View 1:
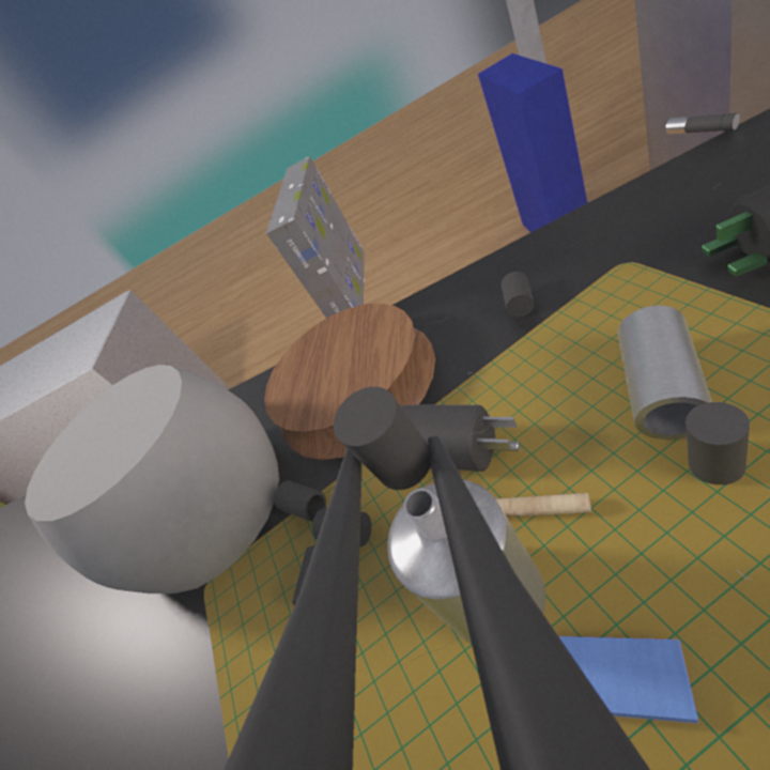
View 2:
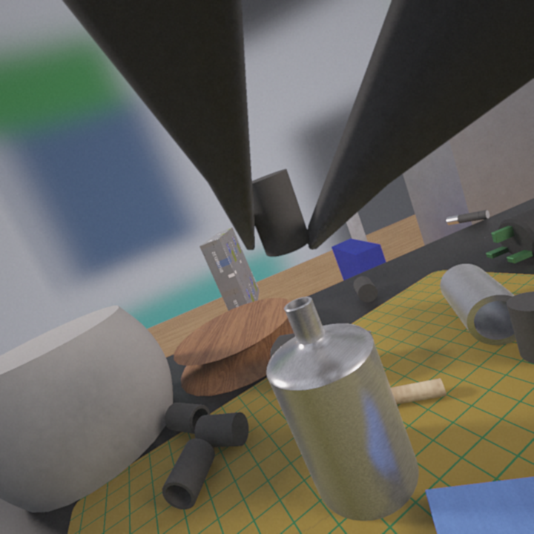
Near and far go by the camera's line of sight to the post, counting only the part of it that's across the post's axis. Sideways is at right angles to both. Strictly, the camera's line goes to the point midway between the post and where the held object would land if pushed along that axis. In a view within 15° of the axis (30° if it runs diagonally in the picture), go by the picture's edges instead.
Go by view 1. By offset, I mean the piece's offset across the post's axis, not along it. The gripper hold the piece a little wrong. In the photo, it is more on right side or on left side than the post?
Right side
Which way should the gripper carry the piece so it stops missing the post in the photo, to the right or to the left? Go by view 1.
It should carry it to the left.
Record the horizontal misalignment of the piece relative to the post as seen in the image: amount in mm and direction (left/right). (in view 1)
4.0 mm right
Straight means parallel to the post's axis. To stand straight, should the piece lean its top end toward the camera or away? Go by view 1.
away
